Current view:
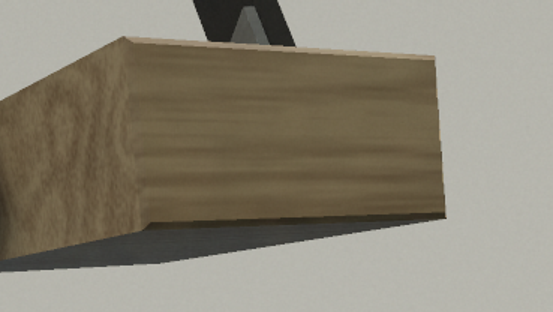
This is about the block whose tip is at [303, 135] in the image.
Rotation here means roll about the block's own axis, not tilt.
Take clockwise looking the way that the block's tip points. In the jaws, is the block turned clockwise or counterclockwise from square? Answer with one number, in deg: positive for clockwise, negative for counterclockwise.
-4

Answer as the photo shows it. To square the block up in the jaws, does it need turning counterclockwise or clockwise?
counterclockwise

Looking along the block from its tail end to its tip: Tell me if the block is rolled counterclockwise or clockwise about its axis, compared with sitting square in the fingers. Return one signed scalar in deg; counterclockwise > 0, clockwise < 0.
4

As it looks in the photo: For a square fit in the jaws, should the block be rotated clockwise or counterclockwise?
counterclockwise
